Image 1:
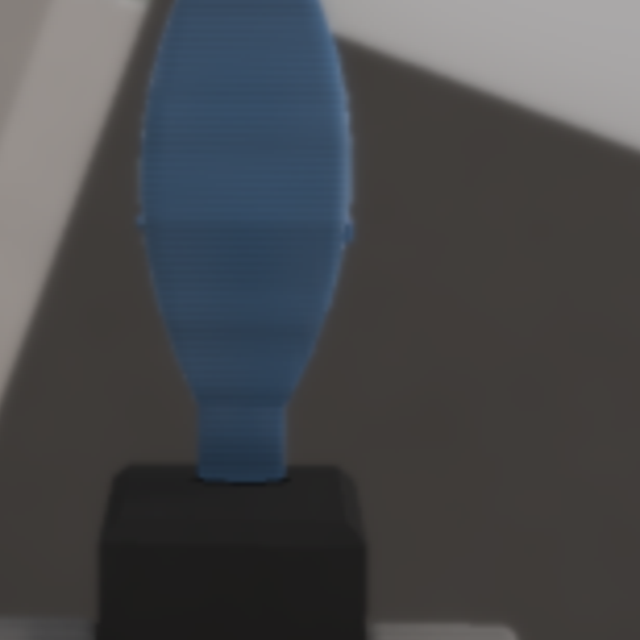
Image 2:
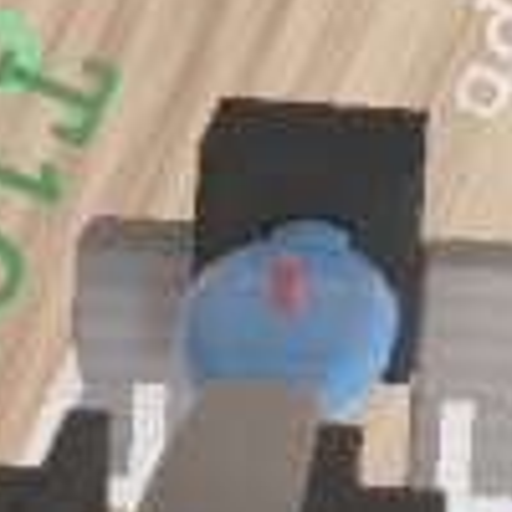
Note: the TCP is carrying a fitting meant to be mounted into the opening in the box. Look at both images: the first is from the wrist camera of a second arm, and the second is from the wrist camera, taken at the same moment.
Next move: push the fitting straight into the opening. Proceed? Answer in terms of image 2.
Yes. It's lined up and straight, so slide it straight in.
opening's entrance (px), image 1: (240, 479)
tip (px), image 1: (240, 477)
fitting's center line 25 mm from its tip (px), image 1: (247, 83)
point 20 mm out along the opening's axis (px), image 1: (245, 165)
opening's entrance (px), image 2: (310, 235)
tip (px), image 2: (310, 235)
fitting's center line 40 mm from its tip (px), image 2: (254, 450)
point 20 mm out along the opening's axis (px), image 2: (286, 328)
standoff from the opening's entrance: 0.2 mm
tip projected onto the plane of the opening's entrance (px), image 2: (310, 235)
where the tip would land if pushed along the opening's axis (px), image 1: (240, 479)
